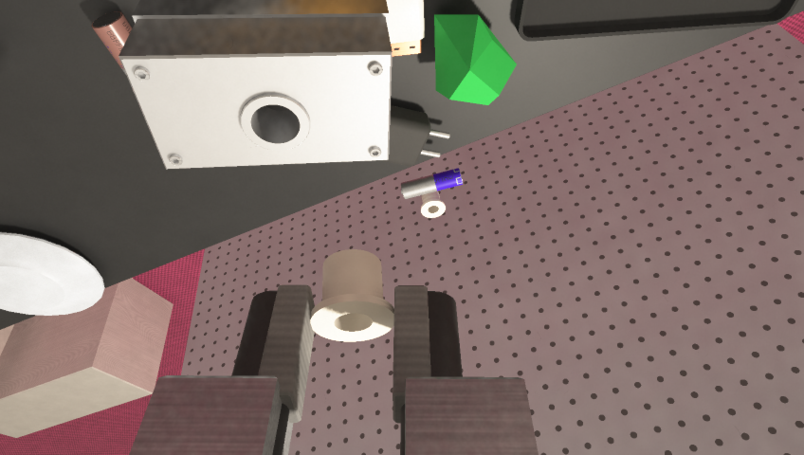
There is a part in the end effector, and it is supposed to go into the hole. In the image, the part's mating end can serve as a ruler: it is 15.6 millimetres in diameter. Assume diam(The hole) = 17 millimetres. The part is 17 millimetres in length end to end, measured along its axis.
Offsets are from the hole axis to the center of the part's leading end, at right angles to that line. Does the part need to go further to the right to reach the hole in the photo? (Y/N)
N
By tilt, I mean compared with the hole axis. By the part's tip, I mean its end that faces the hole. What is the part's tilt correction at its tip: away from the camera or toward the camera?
The tip needs 3° away from the camera.
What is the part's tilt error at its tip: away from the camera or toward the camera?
The tip is off by 3° toward the camera.
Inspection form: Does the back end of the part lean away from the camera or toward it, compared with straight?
The back end leans 3° away from the camera.
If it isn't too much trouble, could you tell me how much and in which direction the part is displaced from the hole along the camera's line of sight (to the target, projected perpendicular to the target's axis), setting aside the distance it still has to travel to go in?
5.3 mm toward the camera
